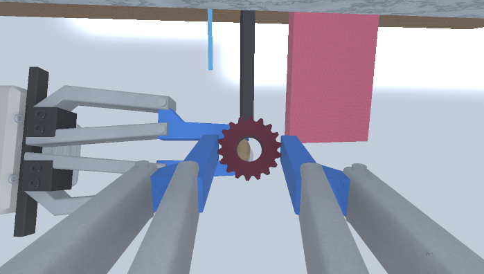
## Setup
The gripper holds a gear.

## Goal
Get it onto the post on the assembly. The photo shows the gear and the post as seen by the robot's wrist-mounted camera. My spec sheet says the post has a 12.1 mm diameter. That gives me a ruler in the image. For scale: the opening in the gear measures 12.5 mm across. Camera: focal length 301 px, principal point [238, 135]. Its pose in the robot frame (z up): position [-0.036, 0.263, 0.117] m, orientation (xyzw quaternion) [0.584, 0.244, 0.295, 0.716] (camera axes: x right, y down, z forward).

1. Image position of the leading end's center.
[249, 149]
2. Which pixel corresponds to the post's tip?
[238, 148]
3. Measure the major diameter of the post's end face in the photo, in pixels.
19 px
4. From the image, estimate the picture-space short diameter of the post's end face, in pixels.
19 px
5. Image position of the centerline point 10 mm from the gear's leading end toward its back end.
[249, 148]
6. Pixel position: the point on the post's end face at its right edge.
[248, 148]
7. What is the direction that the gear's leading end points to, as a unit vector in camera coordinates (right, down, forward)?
[0.03, 0.12, 0.99]
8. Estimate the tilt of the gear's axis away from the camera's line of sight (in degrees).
4°
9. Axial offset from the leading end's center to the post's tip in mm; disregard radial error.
Can't tell exactly from nearly end-on: probably 0 to 9 mm. A side view would help.
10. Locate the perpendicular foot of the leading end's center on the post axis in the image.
[238, 148]
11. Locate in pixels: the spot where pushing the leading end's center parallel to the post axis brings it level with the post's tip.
[249, 150]
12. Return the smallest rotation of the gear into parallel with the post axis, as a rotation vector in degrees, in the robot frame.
[0, 0, 0]
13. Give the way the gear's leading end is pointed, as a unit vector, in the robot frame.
[0.70, -0.65, 0.31]
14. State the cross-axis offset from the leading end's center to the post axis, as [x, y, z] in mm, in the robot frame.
[-3.5, -4.2, -0.9]
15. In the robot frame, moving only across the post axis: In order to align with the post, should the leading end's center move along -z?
yes
